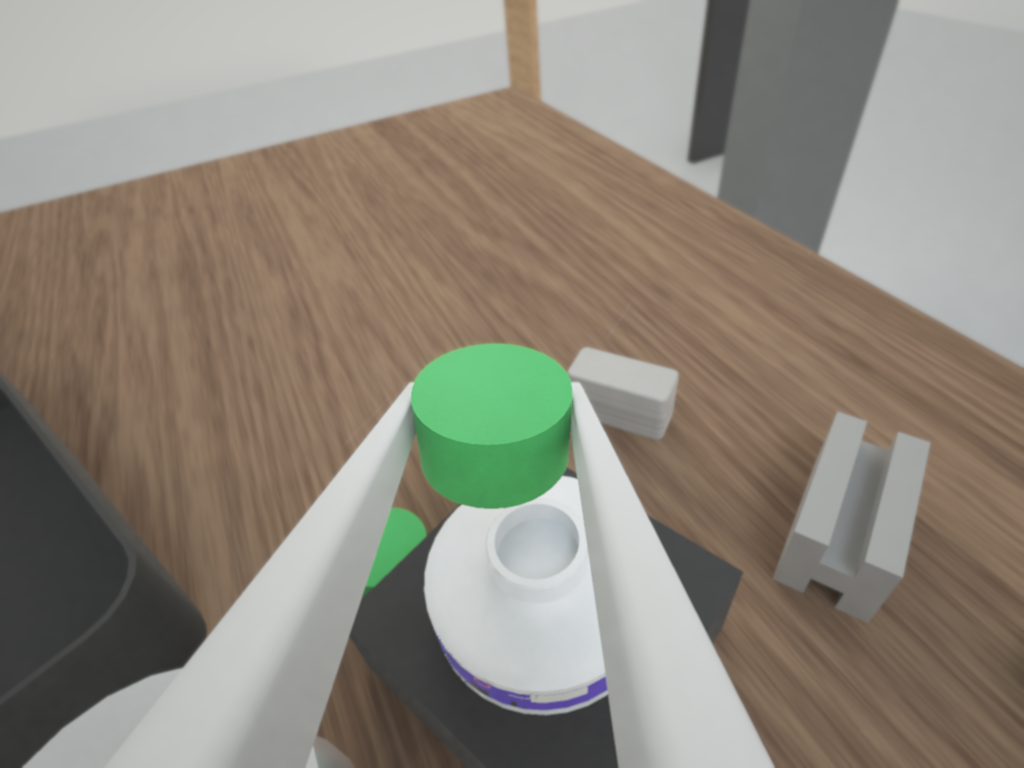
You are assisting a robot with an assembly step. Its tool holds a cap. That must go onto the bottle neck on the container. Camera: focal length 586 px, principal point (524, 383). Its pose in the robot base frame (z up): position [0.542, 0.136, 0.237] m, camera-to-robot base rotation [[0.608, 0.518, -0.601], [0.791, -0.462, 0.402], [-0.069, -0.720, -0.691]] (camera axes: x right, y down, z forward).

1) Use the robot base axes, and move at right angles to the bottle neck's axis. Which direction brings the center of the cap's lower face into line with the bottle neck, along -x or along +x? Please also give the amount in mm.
+x, 5 mm

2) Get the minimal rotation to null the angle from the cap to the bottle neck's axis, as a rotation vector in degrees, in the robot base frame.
[7, 2, 0]

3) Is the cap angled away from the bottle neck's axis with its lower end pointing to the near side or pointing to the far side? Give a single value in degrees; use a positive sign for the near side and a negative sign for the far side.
6

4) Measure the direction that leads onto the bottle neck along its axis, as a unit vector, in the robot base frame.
[0.00, 0.00, -1.00]
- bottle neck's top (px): (536, 539)
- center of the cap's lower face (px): (495, 452)
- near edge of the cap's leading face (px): (501, 509)
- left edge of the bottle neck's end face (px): (487, 546)
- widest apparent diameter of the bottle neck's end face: 100 px
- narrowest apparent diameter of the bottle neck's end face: 88 px
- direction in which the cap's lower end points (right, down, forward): [0.00, 0.79, 0.61]
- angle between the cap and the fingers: 75°

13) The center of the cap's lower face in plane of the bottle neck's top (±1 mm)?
no
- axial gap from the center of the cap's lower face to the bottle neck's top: 42 mm
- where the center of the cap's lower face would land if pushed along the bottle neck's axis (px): (509, 541)
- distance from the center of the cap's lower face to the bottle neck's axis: 8 mm
